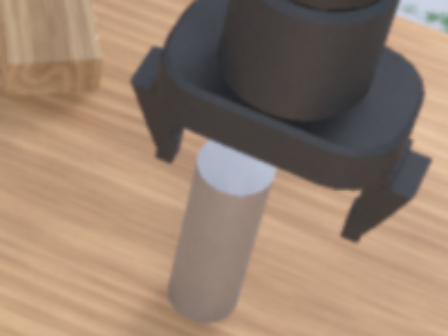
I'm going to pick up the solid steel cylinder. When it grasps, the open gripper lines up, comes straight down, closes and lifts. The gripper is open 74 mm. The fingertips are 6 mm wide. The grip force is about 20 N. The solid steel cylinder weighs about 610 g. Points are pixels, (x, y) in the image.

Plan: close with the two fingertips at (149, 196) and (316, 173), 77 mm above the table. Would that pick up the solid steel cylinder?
Yes.
